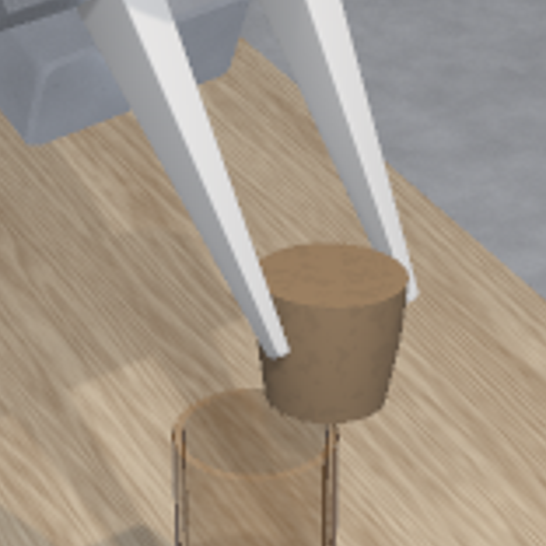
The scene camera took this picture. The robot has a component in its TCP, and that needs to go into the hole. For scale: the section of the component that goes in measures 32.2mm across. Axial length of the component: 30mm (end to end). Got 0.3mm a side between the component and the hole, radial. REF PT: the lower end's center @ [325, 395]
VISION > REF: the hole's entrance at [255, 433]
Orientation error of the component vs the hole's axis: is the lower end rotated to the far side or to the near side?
Near side

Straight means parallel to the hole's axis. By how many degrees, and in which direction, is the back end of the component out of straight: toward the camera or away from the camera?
6°, away from the camera

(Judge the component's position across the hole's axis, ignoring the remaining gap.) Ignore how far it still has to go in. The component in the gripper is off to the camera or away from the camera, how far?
Away from the camera, 13.1 mm.

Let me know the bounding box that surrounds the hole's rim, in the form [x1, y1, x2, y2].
[182, 393, 328, 474]

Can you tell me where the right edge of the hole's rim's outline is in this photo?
[328, 433]

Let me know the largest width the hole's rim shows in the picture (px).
147 px

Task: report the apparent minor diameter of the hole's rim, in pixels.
81 px

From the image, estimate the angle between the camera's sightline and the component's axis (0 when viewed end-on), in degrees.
63 deg

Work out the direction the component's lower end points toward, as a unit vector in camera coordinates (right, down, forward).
[0.02, 0.87, 0.50]

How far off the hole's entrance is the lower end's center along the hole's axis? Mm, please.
1.5 mm

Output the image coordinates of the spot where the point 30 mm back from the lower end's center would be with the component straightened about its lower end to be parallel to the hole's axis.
[327, 281]

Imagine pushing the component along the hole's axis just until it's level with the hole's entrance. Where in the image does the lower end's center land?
[325, 400]
